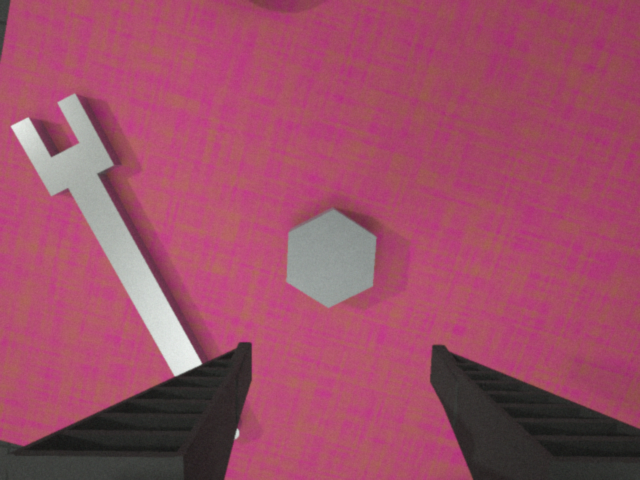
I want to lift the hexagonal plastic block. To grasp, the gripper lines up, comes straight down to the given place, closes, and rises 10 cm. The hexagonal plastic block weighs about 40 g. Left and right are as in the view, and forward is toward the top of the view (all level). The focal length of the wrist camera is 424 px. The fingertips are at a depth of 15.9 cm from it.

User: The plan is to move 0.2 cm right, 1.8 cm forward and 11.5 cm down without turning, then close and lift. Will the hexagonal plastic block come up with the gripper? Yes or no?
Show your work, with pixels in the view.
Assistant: Open fingertips: (281, 254) and (387, 256)
Their height above the table: 1.0 cm
Way in: clear.
The fingers overlap it by 0.8 cm from their tips.
Width at the pads: 5.3 cm
Once gripped, the pads press on it head-on.
Weight: about 40 g
Center of mass: (330, 256), 0.1 cm horizontally from the middle of where it's gripped
The pads can hold that.
Answer: Yes

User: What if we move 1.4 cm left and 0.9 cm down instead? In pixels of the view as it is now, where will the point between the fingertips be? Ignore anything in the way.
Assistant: (304, 352)

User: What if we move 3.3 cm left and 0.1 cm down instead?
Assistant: (254, 361)

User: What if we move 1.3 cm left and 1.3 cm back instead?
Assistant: (306, 393)

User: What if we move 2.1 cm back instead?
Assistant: (341, 412)

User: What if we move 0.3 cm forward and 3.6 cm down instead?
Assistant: (337, 321)

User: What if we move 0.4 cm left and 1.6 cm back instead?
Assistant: (329, 402)

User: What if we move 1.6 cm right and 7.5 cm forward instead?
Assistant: (388, 159)

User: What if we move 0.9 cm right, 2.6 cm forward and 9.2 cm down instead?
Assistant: (348, 248)
